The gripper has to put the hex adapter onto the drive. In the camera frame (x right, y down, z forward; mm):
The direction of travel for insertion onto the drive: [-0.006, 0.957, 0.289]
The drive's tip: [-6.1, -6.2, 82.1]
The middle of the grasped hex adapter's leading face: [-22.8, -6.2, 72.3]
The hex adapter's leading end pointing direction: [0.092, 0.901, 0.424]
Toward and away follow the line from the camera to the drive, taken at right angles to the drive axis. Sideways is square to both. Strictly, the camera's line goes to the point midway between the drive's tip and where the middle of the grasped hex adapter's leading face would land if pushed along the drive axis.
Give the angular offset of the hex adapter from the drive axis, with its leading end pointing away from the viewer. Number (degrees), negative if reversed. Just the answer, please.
7

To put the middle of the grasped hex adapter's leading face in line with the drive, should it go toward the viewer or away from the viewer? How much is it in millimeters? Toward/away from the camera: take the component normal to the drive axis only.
away, 6.0 mm

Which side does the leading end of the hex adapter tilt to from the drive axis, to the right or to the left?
right

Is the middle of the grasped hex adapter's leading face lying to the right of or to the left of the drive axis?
left
